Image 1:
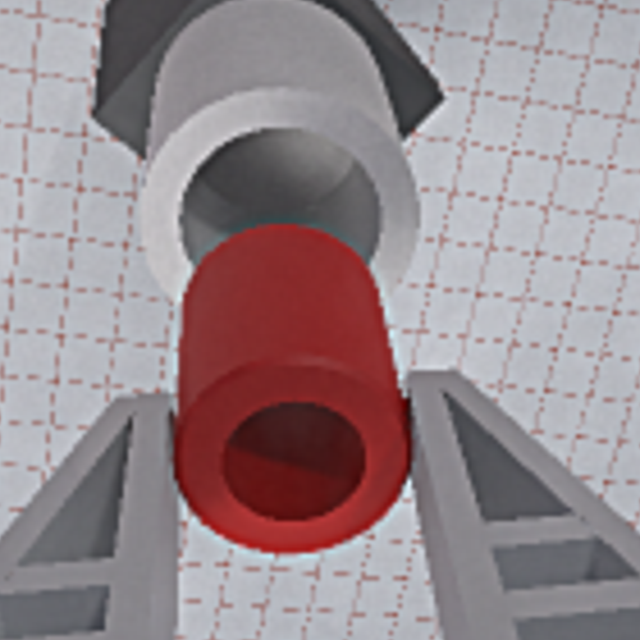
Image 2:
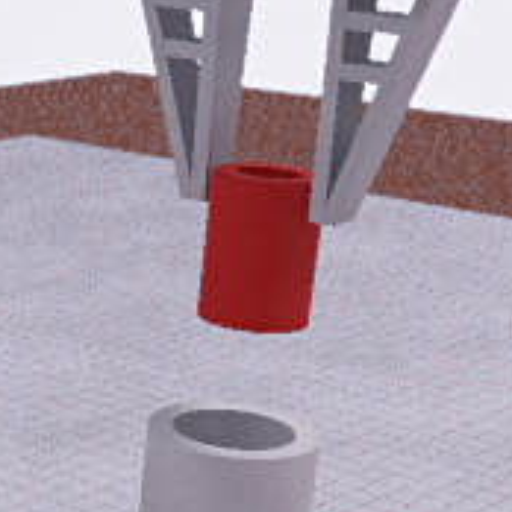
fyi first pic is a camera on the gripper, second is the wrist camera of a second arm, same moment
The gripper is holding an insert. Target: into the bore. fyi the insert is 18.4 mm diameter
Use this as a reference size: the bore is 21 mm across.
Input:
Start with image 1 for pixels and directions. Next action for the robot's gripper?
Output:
It's lined up and straight, so guide it straight in.

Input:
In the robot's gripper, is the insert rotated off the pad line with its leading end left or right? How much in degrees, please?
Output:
0 degrees
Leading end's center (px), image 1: (282, 316)
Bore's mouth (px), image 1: (281, 223)
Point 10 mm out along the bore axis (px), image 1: (285, 265)
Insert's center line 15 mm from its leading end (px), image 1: (289, 401)
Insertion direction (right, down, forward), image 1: [-0.12, -0.50, 0.86]
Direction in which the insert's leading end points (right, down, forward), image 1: [-0.12, -0.50, 0.86]
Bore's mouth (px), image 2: (233, 429)
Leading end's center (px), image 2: (252, 318)
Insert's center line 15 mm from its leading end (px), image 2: (263, 228)
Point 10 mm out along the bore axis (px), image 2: (240, 372)
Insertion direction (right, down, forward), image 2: [-0.08, 0.94, 0.34]
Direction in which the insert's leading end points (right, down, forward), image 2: [-0.08, 0.94, 0.34]
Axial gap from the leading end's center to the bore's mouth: 19.3 mm
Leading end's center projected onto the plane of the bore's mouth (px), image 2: (239, 429)
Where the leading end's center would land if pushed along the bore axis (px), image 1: (275, 230)
